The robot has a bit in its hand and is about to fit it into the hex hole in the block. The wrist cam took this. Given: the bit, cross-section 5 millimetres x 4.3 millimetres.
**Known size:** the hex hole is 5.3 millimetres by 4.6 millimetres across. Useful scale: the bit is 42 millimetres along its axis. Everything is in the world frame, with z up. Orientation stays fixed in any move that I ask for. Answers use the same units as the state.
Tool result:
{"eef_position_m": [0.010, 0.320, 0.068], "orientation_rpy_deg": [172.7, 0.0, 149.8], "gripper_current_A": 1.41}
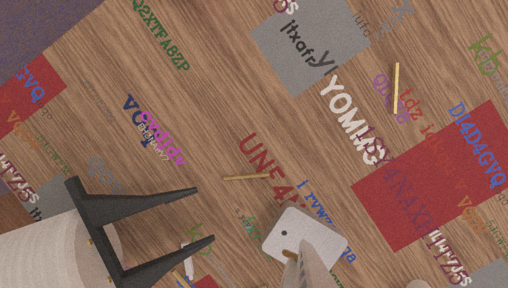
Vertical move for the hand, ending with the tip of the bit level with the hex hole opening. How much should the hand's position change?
[0.000, 0.000, -0.031]
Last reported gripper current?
1.41 A
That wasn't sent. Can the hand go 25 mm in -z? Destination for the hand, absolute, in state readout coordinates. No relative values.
[0.010, 0.320, 0.043]
